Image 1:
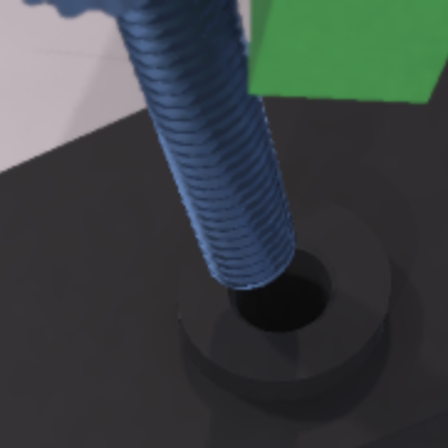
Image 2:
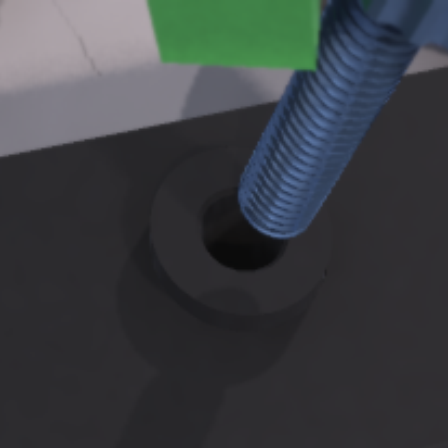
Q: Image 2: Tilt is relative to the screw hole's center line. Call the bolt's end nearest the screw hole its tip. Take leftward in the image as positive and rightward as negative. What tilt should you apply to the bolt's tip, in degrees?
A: -11°

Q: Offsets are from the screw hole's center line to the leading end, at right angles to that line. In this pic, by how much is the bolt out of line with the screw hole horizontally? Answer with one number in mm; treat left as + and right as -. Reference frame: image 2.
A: -2.7 mm

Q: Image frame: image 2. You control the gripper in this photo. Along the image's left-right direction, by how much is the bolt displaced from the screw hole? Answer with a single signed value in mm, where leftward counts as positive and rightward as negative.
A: -2.7 mm
